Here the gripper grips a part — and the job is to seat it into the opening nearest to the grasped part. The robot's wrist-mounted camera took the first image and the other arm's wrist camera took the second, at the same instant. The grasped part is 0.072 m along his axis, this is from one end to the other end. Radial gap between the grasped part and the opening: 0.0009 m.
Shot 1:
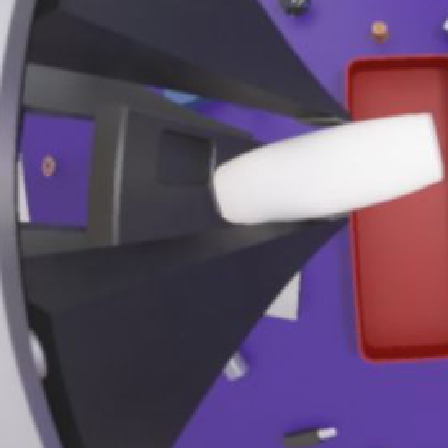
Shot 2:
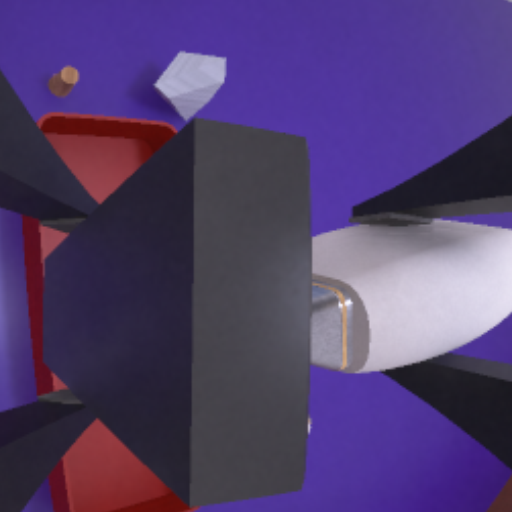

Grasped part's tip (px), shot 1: (228, 191)
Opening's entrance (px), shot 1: (188, 160)
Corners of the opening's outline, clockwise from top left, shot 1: (161, 128), (215, 141), (211, 186), (156, 182)
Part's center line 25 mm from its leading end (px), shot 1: (292, 176)
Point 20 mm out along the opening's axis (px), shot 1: (231, 161)
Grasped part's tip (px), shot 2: (275, 322)
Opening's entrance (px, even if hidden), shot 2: (208, 267)
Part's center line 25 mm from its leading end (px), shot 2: (363, 293)
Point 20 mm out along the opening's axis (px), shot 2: (303, 272)
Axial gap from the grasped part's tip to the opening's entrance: 16 mm
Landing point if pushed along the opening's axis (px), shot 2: (198, 322)
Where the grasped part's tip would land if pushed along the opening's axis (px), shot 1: (193, 188)
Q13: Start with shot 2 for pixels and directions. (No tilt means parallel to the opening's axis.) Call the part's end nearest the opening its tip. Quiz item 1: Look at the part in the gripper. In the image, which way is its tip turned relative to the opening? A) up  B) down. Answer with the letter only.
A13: B
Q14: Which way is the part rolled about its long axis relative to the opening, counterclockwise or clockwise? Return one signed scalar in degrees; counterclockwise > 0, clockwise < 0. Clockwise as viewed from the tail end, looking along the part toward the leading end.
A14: 13.3
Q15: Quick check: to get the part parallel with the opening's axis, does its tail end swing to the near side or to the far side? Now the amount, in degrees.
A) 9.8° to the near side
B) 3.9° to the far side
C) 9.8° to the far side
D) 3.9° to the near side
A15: D
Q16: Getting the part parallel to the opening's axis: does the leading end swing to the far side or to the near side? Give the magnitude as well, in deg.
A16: Far side, 3.9°
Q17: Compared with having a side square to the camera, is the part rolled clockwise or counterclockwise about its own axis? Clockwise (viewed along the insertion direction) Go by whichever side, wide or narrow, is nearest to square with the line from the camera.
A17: Counterclockwise
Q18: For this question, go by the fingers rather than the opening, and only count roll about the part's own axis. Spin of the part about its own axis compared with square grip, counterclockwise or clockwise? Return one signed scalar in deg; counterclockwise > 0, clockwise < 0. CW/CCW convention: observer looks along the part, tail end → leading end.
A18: 8.9
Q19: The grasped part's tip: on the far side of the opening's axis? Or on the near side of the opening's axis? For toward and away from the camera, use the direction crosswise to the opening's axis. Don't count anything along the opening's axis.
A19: Far side
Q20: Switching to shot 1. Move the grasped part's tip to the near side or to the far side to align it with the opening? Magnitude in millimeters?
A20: Near side, 4 mm
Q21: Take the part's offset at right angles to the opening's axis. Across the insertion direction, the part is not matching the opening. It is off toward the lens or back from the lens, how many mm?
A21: Back from the lens, 4 mm.
